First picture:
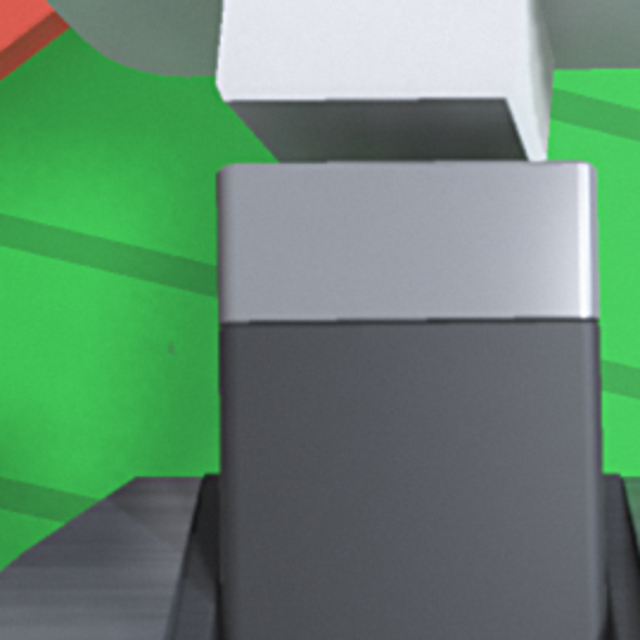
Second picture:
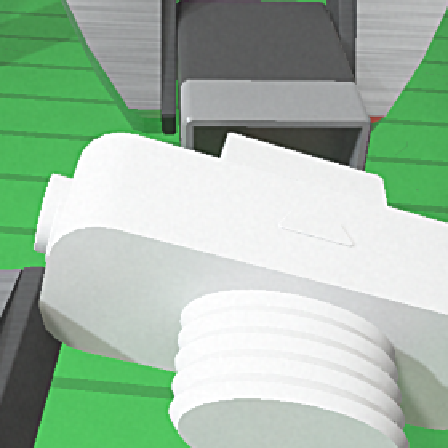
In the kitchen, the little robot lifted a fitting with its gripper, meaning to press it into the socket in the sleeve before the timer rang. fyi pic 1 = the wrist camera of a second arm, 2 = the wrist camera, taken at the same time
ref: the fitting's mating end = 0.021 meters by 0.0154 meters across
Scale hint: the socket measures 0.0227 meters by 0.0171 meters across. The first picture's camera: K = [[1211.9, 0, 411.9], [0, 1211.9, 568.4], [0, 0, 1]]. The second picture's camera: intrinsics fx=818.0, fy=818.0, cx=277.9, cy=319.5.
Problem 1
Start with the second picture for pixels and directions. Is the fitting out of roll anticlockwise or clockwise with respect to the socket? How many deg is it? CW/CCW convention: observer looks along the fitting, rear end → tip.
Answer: clockwise, 15°
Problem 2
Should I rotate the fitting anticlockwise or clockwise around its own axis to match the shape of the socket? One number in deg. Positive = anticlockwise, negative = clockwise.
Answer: 15
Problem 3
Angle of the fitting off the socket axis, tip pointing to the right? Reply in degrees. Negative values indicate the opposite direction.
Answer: 6
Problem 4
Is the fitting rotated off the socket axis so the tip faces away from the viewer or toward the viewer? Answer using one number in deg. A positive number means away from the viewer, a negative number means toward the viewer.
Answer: 1
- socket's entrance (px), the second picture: [274, 181]
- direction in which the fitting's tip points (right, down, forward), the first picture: [-0.09, 0.99, -0.04]
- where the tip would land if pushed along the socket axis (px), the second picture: [283, 179]
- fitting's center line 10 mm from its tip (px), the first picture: [401, 9]
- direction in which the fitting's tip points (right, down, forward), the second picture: [0.00, -0.68, 0.73]
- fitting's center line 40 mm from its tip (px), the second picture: [291, 429]
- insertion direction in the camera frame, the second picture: [-0.11, -0.68, 0.73]
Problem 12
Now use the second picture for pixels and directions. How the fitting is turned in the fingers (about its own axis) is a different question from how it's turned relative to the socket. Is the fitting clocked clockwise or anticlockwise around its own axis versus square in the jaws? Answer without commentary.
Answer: clockwise
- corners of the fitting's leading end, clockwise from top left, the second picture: [231, 132], [376, 175], [336, 257], [202, 221]
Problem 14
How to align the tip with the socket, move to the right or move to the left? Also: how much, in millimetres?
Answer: left, 1 mm
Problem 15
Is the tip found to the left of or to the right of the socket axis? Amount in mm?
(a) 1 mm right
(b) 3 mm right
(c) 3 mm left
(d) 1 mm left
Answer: a
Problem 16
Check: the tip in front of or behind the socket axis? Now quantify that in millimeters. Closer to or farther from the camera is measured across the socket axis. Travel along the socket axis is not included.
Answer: 0 mm
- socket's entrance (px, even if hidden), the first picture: [405, 209]
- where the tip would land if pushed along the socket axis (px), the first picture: [389, 207]
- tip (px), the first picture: [388, 142]
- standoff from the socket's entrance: 5 mm
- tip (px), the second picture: [287, 199]
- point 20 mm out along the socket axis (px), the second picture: [292, 272]
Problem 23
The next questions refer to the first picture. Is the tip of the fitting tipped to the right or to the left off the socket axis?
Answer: left
